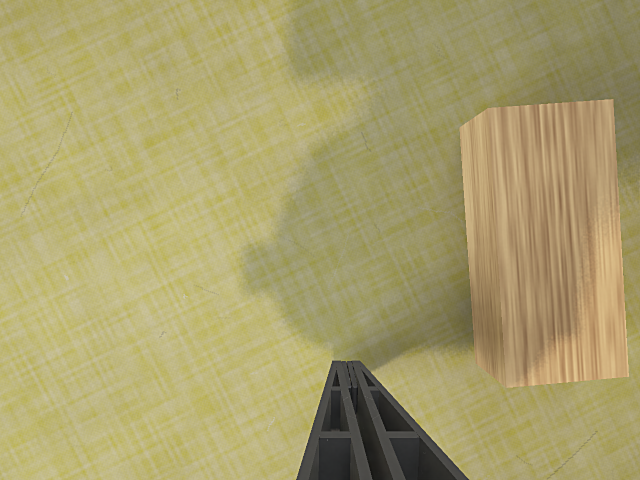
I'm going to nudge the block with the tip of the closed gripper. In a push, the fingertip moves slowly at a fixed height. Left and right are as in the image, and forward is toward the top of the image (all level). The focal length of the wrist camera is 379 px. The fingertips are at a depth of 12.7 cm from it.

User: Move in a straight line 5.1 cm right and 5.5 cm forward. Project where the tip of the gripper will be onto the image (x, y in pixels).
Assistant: (499, 210)

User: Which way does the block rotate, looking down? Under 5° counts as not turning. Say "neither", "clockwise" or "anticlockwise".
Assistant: clockwise

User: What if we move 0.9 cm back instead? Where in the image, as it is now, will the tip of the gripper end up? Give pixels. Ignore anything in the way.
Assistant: (345, 403)

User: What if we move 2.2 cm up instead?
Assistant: (353, 405)
